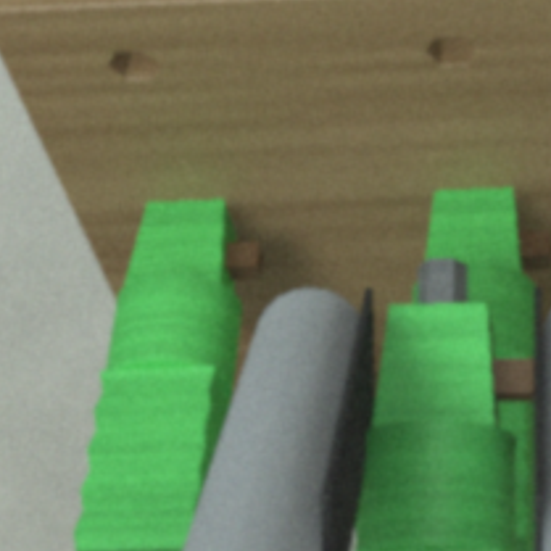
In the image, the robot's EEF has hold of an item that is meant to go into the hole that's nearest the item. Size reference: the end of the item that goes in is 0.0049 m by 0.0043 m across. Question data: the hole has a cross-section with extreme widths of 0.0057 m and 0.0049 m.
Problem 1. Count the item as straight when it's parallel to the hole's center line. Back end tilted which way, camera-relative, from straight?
Away from the camera.

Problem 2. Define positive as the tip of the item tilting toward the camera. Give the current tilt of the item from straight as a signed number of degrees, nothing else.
11

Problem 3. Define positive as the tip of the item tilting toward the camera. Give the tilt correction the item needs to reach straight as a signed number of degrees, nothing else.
-11
